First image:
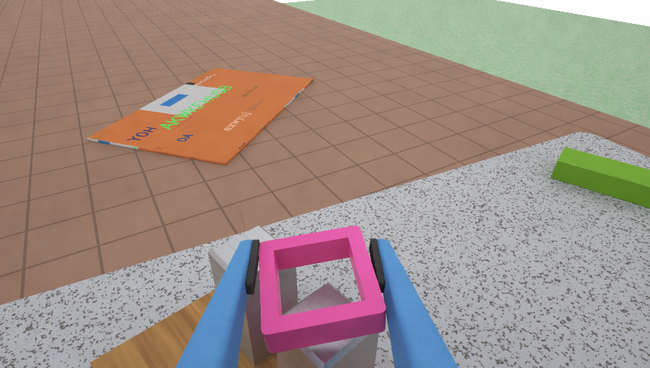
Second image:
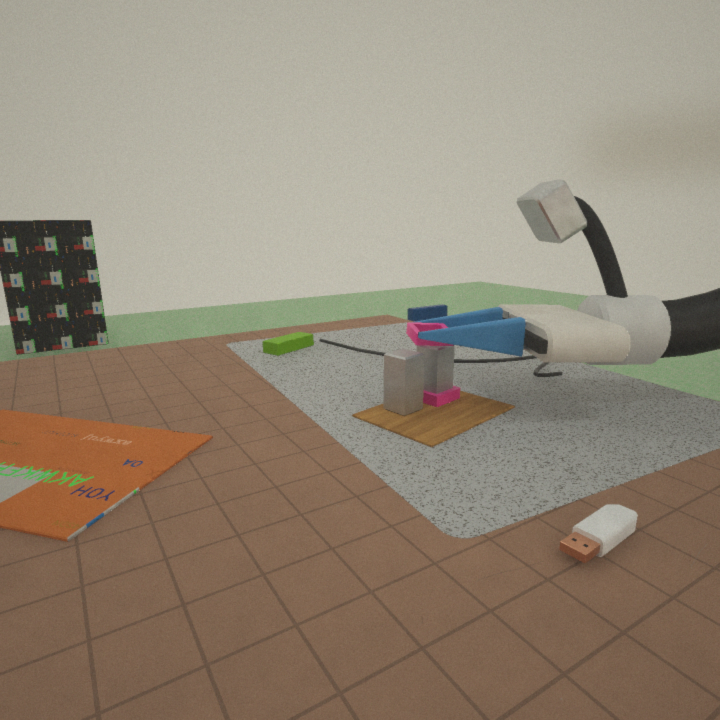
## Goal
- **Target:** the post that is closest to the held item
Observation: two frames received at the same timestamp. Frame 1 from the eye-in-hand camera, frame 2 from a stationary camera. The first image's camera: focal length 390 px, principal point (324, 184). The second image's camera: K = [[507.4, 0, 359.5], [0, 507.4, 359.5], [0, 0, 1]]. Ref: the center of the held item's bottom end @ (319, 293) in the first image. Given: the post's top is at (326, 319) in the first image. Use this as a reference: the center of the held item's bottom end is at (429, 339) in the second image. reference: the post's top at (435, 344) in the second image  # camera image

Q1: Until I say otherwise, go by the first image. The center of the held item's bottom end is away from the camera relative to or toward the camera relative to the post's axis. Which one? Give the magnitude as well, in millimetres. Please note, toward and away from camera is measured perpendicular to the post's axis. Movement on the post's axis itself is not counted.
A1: away, 5.4 mm
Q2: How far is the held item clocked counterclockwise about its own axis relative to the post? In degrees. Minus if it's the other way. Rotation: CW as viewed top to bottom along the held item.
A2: -34
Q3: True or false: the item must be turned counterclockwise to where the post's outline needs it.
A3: True
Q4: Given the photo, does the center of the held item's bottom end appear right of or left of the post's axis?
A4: left
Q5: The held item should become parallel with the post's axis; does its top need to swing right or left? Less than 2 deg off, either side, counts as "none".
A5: right
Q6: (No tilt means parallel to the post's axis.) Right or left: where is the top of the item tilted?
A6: left
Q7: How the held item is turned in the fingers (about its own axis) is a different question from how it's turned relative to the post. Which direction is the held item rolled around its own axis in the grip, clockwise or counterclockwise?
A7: counterclockwise
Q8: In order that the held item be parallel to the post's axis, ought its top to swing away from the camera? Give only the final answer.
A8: yes
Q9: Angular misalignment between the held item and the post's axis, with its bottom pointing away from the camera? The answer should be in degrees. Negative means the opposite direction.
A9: 5
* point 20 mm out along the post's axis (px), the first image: (326, 268)
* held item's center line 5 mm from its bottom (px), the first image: (317, 282)
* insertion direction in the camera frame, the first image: [0.00, 0.83, 0.55]
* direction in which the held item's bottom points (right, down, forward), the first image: [0.09, 0.78, 0.62]
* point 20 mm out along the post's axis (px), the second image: (436, 319)
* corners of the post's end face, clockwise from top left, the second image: (418, 344), (433, 340), (452, 344), (437, 348)
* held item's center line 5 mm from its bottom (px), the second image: (430, 333)
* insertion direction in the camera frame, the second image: [0.01, 0.96, 0.27]
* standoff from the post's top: 4.5 mm
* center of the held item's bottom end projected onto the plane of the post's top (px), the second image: (429, 345)
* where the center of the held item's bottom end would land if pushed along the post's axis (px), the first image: (319, 303)
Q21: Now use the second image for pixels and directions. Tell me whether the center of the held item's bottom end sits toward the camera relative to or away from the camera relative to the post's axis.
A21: toward
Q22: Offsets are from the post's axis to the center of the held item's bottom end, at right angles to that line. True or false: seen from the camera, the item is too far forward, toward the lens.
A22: True
